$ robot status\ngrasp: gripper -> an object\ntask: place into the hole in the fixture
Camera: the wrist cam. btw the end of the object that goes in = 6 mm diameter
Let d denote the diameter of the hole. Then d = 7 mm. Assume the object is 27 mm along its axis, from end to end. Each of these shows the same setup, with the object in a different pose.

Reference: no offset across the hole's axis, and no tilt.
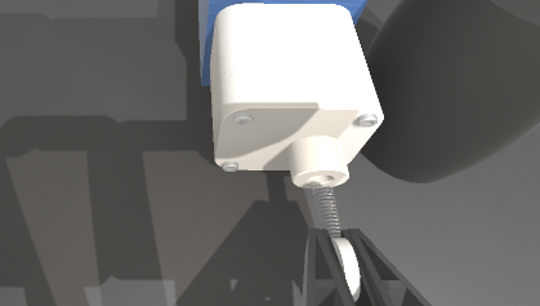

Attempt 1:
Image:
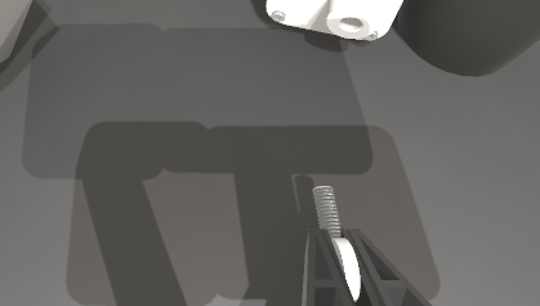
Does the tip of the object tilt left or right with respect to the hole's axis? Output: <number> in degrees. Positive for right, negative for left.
-17

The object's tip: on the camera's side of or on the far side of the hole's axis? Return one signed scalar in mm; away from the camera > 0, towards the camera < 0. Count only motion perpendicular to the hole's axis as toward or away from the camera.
11.7
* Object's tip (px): [322, 188]
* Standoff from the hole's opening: 52.8 mm

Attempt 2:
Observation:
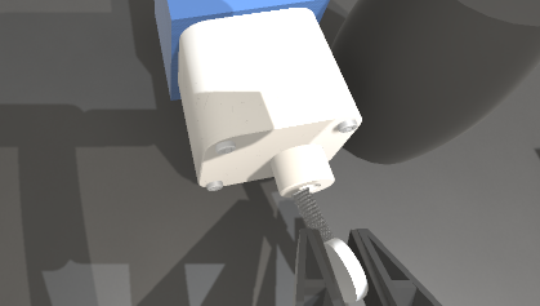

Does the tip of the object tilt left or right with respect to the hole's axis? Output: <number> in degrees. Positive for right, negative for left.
-10

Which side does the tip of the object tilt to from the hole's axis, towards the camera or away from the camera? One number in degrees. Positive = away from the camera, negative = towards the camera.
-7

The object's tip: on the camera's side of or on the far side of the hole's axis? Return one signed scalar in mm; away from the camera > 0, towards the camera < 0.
-2.7
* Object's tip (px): [299, 191]
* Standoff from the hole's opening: 0.7 mm
